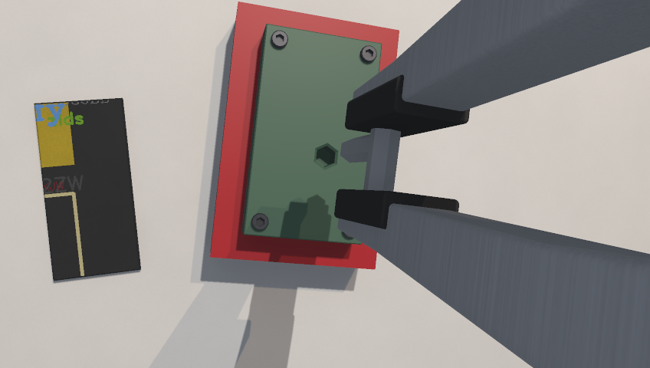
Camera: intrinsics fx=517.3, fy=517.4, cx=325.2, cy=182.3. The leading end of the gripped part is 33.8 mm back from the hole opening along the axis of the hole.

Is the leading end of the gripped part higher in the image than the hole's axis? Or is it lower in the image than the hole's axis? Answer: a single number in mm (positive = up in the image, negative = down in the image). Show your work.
Leading end at (350, 150), hole at (326, 156)
Gap along the axis ≈ 33.8 mm
Pushed straight in, it lands at (328, 156)
Its miss has a component of 0.3 px up in the image
Scale that way ≈ 2.57 px/mm
Offset = 0.3 / 2.57 = 0.1 mm
Answer: 0.1

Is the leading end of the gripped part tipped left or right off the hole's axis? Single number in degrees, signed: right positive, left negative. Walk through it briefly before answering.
Leading end at (350, 150)
30 mm back along its center line: (378, 146)
If it were straight, that would be at (379, 143)
The difference has a component of 1.6 px left
At about 3.56 px/mm, that's 1.6 / 3.56 = 0.4 mm
Its tail end leans asin(0.4 / 30) = 1° that way, so its leading end points right
Answer: 1
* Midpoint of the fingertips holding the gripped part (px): (370, 162)
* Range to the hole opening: 20.1 cm
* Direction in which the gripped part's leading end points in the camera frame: [-0.20, -0.02, 0.98]
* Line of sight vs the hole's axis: 13°
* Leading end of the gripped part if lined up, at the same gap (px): (348, 151)
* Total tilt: 2°
